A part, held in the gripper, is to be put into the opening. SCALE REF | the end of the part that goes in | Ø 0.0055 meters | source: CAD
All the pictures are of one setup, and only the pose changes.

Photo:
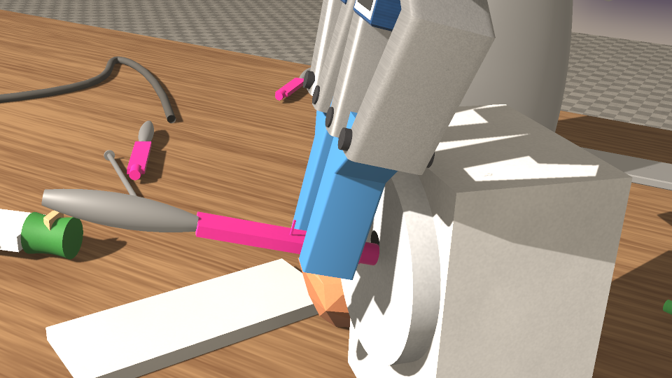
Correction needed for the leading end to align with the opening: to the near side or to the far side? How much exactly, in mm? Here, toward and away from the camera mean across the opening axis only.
3.6 mm to the far side
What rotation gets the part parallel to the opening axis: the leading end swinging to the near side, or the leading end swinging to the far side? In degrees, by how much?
0°
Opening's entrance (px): (375, 242)

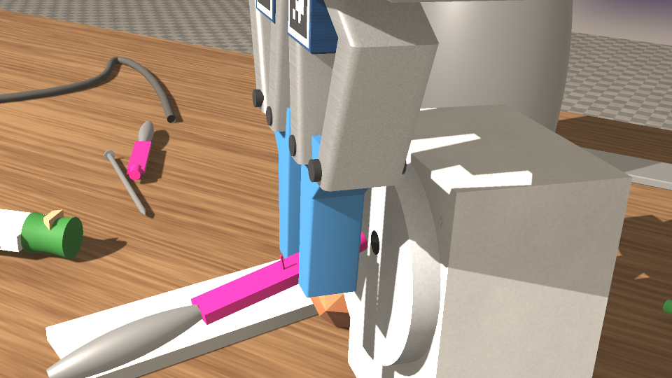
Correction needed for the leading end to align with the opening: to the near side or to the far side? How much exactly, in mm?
0.7 mm to the far side
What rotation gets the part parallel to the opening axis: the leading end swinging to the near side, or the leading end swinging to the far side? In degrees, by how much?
7° to the near side
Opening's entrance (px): (375, 242)

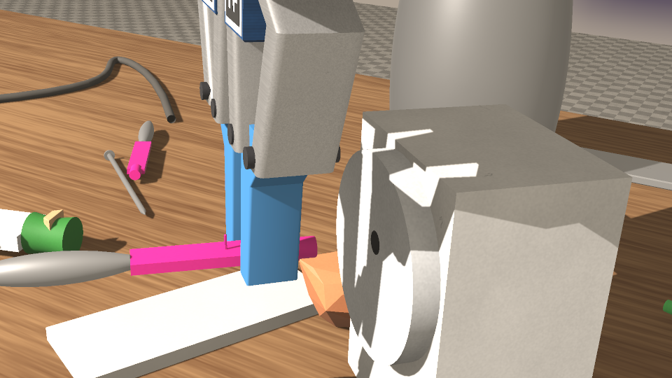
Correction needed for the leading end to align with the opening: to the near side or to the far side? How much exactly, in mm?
1.5 mm to the near side
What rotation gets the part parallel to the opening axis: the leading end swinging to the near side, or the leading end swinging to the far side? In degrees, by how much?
4° to the far side
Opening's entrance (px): (375, 242)

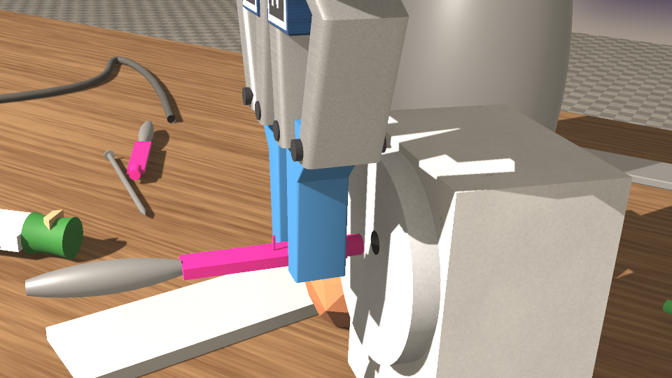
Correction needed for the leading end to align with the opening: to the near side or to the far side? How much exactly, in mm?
0.0 mm
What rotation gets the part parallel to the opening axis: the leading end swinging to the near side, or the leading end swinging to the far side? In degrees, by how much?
1° to the far side
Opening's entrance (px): (375, 242)
